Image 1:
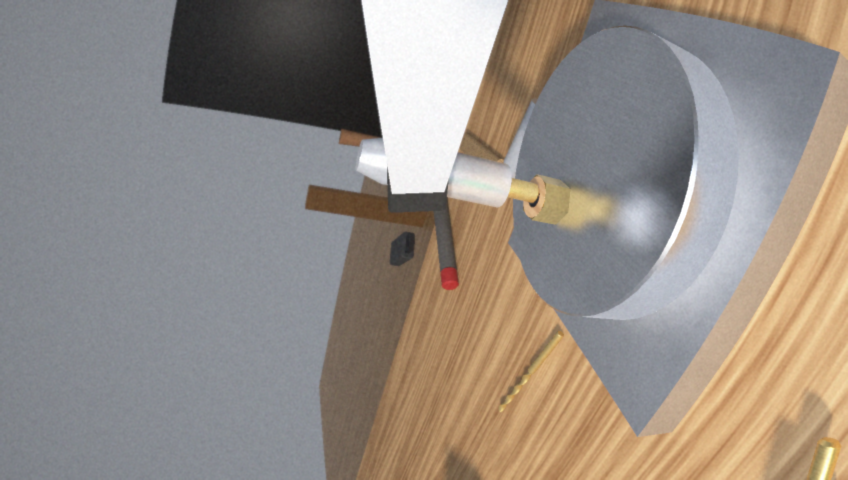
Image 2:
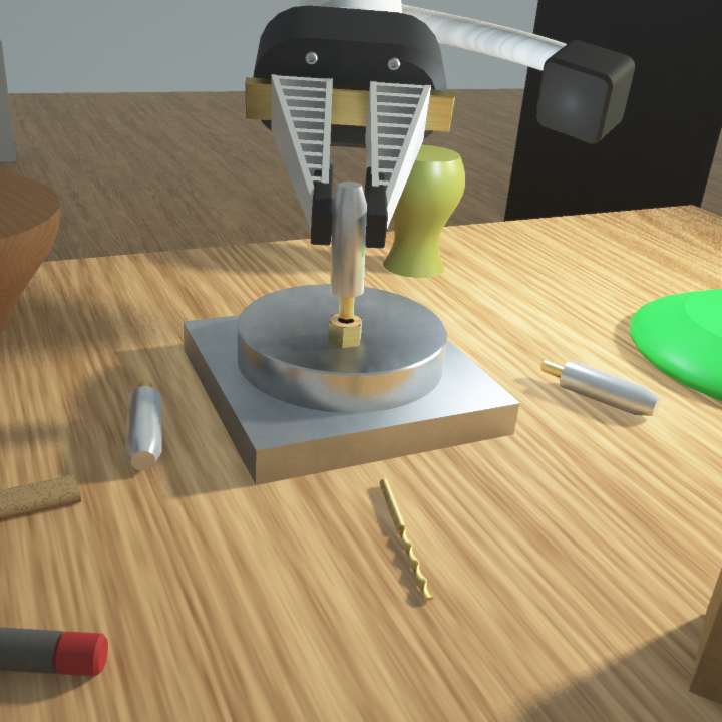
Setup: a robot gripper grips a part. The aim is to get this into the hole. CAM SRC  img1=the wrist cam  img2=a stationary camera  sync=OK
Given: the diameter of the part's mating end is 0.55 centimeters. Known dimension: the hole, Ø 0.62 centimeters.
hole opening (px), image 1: [534, 196]
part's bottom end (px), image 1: [535, 193]
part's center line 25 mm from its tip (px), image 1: [453, 174]
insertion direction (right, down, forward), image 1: [0.94, 0.14, 0.30]
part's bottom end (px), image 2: [346, 318]
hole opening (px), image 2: [345, 320]
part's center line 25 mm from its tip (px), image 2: [348, 254]
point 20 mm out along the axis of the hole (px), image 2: [349, 269]
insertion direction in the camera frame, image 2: [-0.07, 0.88, 0.46]
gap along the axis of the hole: 0.2 mm
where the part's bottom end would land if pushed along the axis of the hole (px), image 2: [346, 318]
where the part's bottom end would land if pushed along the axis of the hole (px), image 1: [536, 193]

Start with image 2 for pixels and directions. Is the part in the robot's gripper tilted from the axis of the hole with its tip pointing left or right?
right

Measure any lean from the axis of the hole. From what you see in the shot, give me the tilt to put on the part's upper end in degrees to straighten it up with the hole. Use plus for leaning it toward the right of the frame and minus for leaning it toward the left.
2°

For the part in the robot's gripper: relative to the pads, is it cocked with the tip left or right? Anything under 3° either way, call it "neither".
neither

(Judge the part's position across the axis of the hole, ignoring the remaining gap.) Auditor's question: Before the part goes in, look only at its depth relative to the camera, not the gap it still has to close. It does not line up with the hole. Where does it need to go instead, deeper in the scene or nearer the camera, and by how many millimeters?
Nearer the camera, 1.5 mm

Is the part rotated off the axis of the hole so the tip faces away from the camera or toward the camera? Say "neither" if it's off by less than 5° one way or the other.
neither

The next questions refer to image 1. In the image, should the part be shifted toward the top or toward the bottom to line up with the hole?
Toward the bottom

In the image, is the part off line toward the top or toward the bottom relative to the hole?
Toward the top
